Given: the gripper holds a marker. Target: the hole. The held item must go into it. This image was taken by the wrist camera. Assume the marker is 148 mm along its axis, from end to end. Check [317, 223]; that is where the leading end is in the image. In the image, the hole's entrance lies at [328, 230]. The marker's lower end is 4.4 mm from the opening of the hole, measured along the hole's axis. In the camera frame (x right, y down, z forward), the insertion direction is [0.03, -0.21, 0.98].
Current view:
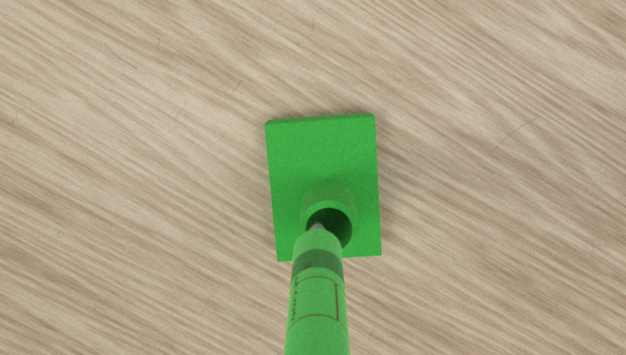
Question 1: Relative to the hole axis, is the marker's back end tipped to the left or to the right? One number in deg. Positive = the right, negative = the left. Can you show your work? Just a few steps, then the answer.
Leading end at [317, 223]
50 mm back along its center line: [317, 286]
If it were straight, that would be at [315, 267]
The difference has a component of 2.5 px to the right
At about 2.97 px/mm, that's 2.5 / 2.97 = 0.8 mm
Its back end leans asin(0.8 / 50) = 1° that way, so its leading end points to the left
Answer: 1
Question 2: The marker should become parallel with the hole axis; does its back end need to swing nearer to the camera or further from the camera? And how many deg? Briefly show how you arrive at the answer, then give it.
Leading end at [317, 223]
50 mm back along its center line: [317, 286]
If it were straight, that would be at [315, 267]
The difference has a component of 19.7 px further from the camera
At about 2.8 px/mm, that's 19.7 / 2.8 = 7.0 mm
Its back end leans asin(7.0 / 50) = 8° that way, so its leading end points nearer to the camera
Answer: 8° nearer
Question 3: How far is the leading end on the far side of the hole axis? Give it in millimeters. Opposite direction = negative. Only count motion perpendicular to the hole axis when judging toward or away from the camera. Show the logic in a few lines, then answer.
Leading end at [317, 223], hole at [328, 230]
Gap along the axis ≈ 4.4 mm
Pushed straight in, it lands at [317, 220]
Its miss has a component of 9.8 px nearer to the camera
Scale that way ≈ 2.21 px/mm
Offset = 9.8 / 2.21 = 4.4 mm
Answer: -4.4
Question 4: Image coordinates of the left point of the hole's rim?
[305, 229]
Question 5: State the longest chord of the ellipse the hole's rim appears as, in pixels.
47
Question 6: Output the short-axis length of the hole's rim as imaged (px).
45
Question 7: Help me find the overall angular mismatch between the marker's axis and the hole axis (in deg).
8
